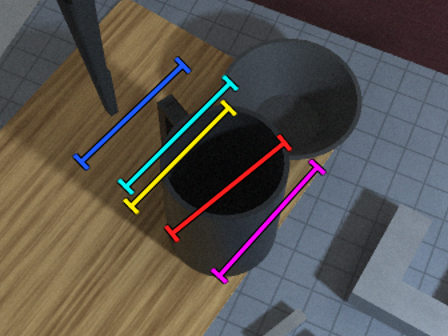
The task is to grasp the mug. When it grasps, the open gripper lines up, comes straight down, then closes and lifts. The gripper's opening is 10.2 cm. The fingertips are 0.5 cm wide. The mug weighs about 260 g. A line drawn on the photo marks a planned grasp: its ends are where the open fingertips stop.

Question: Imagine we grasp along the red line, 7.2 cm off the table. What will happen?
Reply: It's held firmly, and lifts cleanly.
